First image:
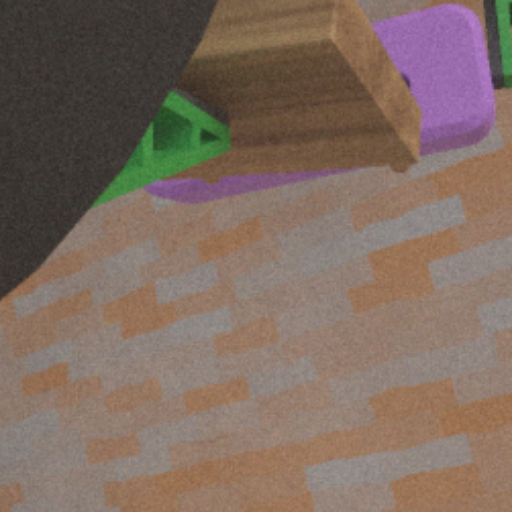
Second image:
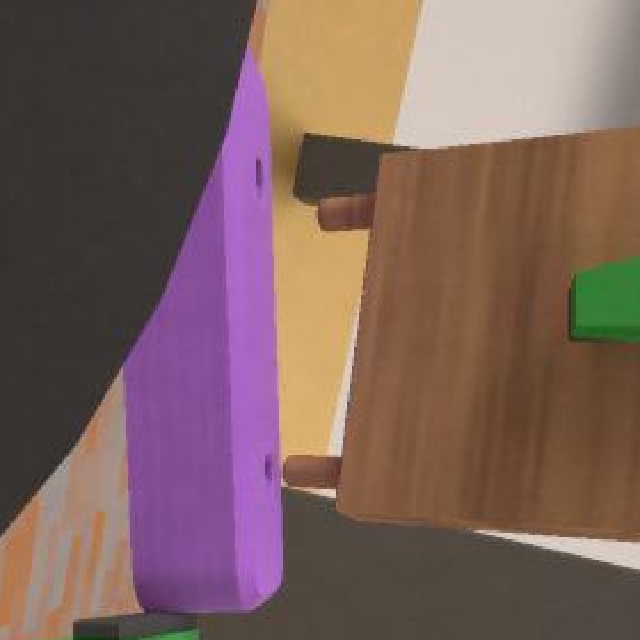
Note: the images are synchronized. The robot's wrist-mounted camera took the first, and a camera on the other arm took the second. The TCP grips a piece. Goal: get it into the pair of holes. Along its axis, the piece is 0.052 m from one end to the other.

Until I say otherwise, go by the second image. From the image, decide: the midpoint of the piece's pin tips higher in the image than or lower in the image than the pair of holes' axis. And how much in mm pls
lower, 2 mm

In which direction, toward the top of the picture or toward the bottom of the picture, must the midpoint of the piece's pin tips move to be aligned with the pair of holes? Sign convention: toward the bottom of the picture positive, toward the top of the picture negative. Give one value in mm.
-2

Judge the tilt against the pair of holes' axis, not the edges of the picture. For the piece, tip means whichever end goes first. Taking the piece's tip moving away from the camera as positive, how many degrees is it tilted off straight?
15°

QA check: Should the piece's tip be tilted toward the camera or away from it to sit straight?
The tip should be tilted 15° toward the camera.

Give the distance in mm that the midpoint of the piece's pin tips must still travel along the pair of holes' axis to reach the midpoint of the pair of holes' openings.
4 mm

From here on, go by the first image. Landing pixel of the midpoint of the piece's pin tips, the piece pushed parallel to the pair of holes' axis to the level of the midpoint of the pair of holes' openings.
(308, 171)

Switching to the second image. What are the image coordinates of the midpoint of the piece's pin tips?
(304, 341)

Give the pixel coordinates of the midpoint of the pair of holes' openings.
(264, 329)

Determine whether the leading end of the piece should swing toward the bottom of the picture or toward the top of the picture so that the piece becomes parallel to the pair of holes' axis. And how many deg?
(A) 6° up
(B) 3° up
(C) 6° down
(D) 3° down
D

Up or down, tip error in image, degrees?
Up 3°

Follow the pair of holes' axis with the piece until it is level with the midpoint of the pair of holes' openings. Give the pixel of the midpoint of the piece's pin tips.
(280, 343)

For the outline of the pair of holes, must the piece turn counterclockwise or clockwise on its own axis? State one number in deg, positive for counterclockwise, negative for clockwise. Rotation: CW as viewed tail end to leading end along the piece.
+10

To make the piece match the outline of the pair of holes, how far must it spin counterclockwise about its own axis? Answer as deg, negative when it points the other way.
+10

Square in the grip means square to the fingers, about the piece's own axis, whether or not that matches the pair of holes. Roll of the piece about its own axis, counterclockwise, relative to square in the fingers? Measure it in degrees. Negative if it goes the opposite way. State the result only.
+1

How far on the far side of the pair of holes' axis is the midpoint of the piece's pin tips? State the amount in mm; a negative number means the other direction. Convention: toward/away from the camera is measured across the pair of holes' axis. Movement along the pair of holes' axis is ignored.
+13

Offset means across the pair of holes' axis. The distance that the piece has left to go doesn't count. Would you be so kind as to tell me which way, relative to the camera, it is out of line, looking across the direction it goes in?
Away from the camera

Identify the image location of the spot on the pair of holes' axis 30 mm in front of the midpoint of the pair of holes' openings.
(484, 313)

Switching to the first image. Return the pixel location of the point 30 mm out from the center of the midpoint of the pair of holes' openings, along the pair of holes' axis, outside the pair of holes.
(249, 71)

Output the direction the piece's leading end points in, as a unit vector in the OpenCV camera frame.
[0.43, 0.26, 0.86]

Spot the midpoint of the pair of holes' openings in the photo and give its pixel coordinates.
(297, 111)

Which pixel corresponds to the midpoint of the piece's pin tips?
(303, 168)

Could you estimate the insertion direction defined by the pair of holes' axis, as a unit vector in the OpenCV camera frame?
[0.32, 0.04, 0.95]
